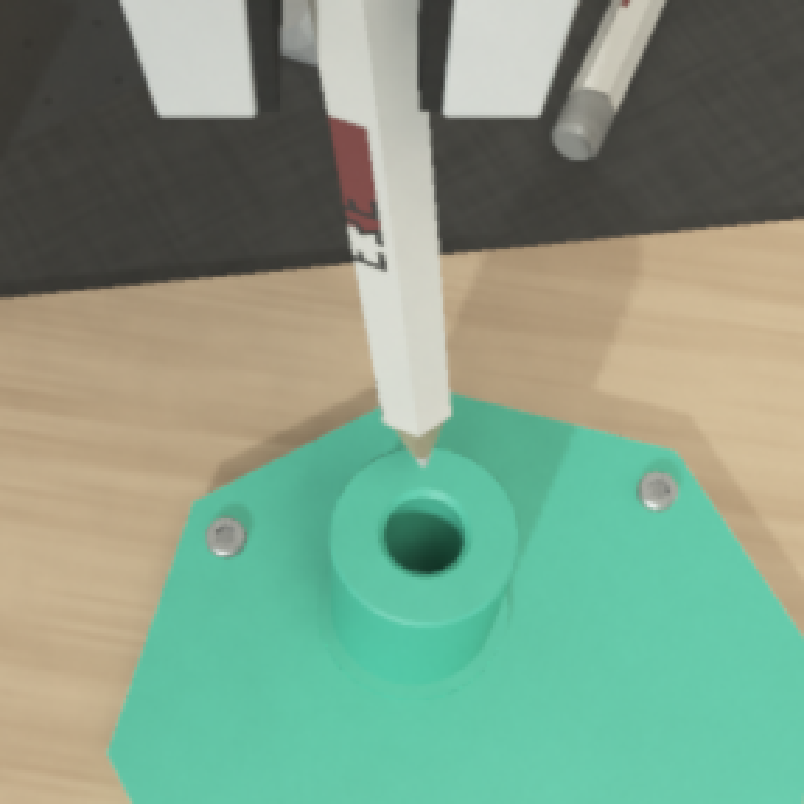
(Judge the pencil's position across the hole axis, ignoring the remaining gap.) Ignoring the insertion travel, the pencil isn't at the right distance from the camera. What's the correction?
Bring it closer to the camera.

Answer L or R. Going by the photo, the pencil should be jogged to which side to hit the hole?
R

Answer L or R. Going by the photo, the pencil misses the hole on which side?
L

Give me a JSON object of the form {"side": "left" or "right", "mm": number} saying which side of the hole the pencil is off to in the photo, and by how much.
{"side": "left", "mm": 1.5}

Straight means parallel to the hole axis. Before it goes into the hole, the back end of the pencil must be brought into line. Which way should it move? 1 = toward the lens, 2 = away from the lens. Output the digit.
1

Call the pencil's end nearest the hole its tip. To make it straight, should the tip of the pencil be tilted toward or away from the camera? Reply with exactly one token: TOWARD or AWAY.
AWAY

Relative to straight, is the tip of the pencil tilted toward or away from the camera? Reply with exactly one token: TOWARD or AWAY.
TOWARD

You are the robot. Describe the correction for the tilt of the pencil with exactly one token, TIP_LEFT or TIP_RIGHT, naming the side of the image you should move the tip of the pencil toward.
TIP_LEFT
